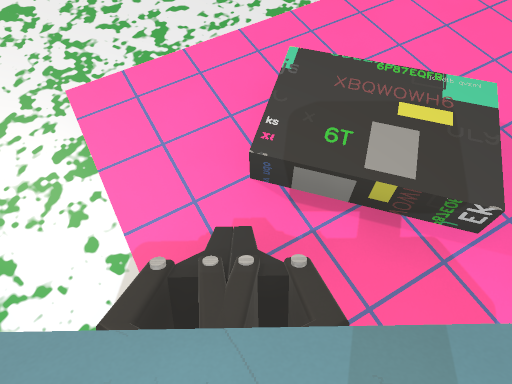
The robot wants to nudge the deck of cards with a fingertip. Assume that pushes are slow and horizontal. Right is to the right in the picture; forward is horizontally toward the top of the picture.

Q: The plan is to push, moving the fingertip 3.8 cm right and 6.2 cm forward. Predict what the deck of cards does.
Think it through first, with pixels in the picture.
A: The push goes from (234, 252) to (322, 123).
In the picture, it goes mostly up.
The center of mass is at (374, 130).
The push's line passes left of the center of mass.
Pushing up, left of the center of mass, turns it clockwise.
Answer: It slides, and turns clockwise by about 25° (seen from above).

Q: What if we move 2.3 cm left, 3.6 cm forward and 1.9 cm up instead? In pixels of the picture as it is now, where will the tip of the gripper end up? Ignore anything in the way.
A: (173, 142)

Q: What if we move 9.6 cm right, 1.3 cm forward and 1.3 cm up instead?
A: (507, 203)

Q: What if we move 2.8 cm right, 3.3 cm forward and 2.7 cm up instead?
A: (312, 135)

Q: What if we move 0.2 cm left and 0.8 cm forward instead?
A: (230, 231)
